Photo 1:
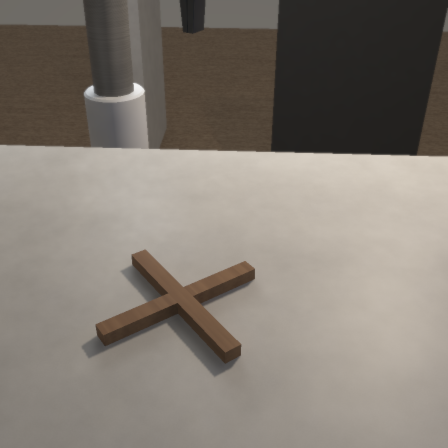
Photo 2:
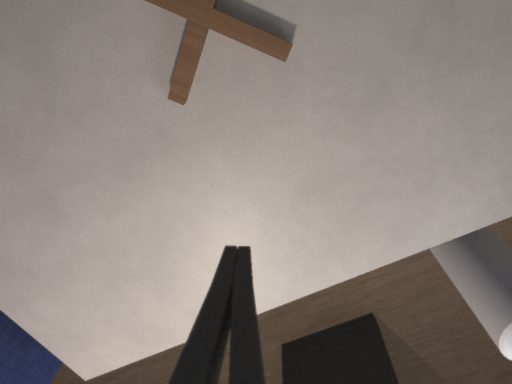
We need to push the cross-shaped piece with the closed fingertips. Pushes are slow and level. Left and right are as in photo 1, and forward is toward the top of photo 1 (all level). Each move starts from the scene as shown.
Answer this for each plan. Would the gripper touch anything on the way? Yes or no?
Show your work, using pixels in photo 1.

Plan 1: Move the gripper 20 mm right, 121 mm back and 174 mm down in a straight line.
Path of the gripper's tip: (193, 31) to (218, 309)
Height above the table: 194 mm to 21 mm
Nothing is in the way.
Answer: No

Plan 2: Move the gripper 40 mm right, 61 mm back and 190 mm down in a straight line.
Path of the gripper's tip: (193, 31) to (242, 276)
Height above the table: 194 mm to 5 mm
After 197 mm, a finger hits the cross-shaped piece at (240, 263).
Answer: Yes

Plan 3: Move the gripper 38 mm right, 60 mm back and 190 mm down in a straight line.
Path of the gripper's tip: (193, 31) to (240, 276)
Height above the table: 194 mm to 4 mm
After 196 mm, a finger hits the cross-shaped piece at (236, 264).
Answer: Yes
